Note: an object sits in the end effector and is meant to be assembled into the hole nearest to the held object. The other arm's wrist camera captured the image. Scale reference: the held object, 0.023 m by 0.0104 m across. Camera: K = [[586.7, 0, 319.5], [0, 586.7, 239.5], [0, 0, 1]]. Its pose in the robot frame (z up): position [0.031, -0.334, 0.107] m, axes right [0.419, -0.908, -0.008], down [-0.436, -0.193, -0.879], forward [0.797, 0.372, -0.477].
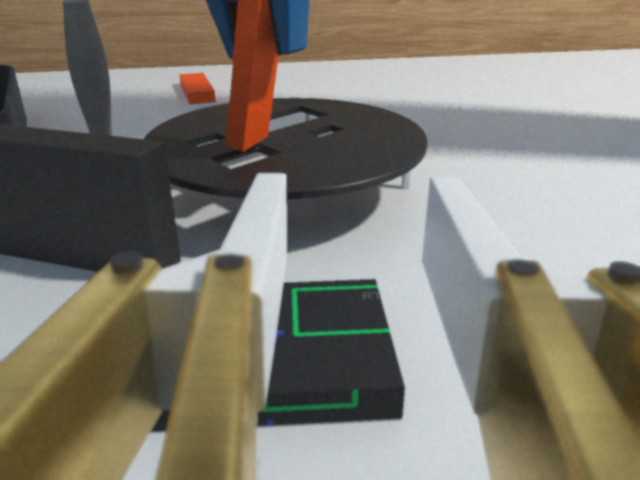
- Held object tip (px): (247, 141)
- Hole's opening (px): (245, 155)
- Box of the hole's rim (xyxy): [213, 144, 277, 166]
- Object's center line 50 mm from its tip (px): (258, 43)
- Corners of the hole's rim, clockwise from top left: (213, 158), (258, 144), (277, 152), (231, 166)
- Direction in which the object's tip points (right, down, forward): [-0.17, 0.79, 0.59]
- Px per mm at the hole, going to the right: 2.0
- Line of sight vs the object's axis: 62 degrees
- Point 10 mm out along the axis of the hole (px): (244, 135)
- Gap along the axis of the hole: 4.5 mm
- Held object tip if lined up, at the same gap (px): (244, 146)
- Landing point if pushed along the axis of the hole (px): (247, 149)

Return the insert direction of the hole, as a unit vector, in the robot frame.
[0.00, 0.00, -1.00]

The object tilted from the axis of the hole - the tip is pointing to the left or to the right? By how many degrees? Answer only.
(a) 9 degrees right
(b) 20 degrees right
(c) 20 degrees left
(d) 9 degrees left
d

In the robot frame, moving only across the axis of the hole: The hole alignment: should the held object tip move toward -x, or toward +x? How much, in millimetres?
-x, 7.5 mm

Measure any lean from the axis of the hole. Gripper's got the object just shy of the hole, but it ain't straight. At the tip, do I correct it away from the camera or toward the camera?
Toward

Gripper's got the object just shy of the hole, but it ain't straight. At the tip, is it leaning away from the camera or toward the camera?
Away

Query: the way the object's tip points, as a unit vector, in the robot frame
[0.05, 0.22, -0.97]

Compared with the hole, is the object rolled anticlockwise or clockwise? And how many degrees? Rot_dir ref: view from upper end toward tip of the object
Anticlockwise, 19 degrees

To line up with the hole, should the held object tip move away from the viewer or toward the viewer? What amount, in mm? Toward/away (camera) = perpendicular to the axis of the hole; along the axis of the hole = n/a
Toward, 8.1 mm

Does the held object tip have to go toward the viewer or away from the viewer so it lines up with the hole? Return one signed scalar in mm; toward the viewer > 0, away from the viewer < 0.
8.1

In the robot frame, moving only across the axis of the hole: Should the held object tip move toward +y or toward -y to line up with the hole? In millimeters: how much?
-y, 3.3 mm

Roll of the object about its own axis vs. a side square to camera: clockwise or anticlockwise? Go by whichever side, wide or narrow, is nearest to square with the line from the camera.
Clockwise
